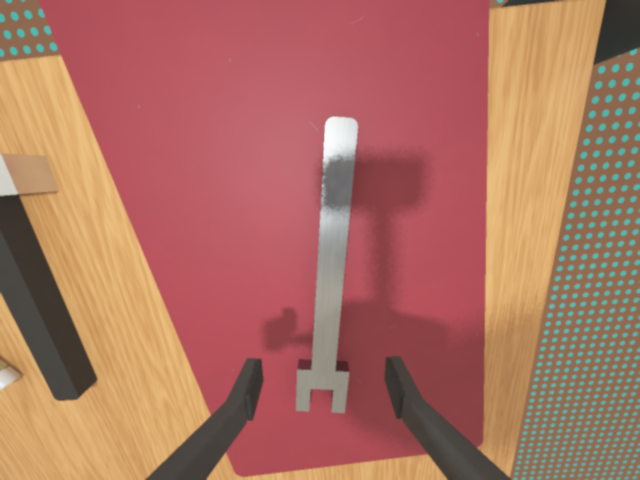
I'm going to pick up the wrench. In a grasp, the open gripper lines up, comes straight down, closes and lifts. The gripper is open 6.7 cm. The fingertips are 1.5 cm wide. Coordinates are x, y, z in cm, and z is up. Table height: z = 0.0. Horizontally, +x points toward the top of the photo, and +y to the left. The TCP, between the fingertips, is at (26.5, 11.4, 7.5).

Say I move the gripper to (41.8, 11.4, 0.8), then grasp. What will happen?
The fingers miss it, and close on air.

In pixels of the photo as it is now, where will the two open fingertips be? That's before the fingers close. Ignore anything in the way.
(270, 92) and (375, 89)

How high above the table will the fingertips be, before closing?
0.8 cm

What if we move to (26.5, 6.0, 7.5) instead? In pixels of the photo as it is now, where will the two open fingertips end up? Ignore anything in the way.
(362, 369) and (484, 367)

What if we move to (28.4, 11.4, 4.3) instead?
(272, 308) and (374, 306)
